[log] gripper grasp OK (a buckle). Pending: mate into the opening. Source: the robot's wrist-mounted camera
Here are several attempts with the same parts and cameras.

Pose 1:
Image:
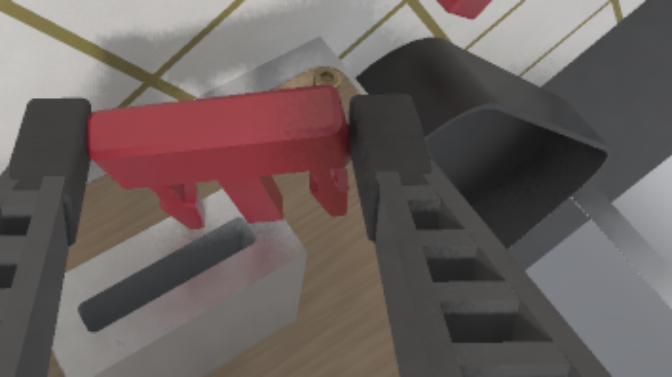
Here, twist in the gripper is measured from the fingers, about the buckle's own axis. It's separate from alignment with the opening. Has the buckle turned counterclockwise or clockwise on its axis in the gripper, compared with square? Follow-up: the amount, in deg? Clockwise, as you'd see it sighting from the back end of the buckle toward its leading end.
counterclockwise, 1°
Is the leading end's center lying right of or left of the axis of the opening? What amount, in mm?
right, 17.8 mm
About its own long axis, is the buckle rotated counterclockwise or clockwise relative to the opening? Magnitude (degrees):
clockwise, 30°
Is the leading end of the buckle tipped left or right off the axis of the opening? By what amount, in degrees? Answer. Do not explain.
right, 12°
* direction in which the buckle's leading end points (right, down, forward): [0.20, 0.41, 0.89]

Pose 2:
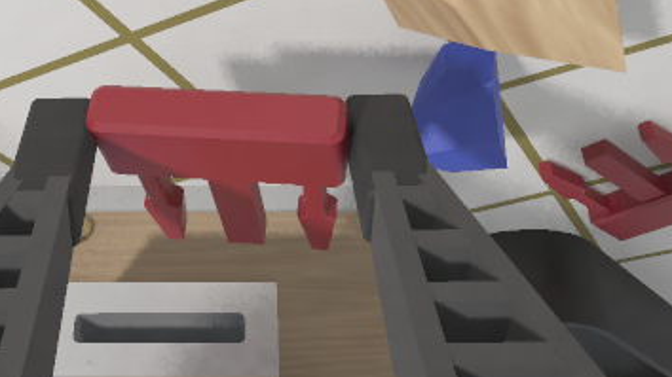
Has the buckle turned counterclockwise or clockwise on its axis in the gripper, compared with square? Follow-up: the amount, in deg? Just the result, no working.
clockwise, 8°
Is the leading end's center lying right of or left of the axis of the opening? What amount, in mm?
right, 17.7 mm
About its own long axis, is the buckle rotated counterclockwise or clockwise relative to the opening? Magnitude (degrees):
clockwise, 7°
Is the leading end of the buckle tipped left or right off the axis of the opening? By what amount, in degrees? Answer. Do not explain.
right, 7°
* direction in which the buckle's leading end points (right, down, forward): [0.12, 0.52, 0.85]

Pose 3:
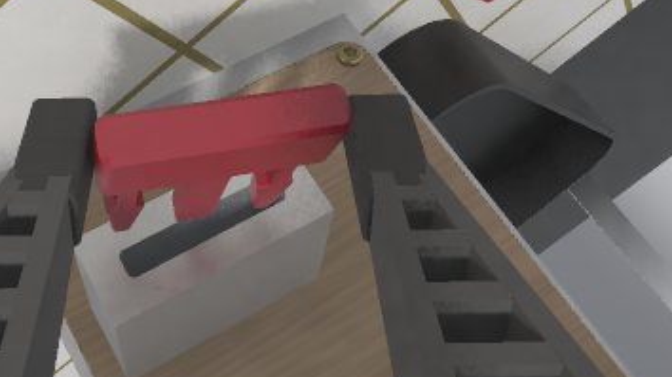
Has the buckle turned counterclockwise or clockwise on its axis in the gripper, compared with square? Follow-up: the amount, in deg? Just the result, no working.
counterclockwise, 11°
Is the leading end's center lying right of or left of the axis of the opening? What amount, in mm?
left, 2.4 mm
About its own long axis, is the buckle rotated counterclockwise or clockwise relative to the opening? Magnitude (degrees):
clockwise, 17°
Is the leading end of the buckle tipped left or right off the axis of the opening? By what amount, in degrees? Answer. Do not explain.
left, 7°
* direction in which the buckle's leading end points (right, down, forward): [-0.16, 0.40, 0.91]

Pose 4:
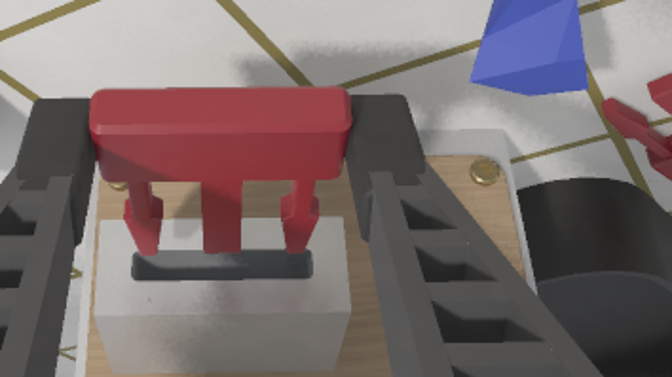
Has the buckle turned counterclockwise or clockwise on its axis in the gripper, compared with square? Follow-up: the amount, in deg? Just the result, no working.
0°
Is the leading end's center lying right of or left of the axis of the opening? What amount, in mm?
0.0 mm
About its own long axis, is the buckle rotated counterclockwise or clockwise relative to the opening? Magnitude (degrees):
0°
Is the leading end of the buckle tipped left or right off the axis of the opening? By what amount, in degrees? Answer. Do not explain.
0°
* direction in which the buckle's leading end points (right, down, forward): [-0.01, 0.57, 0.82]
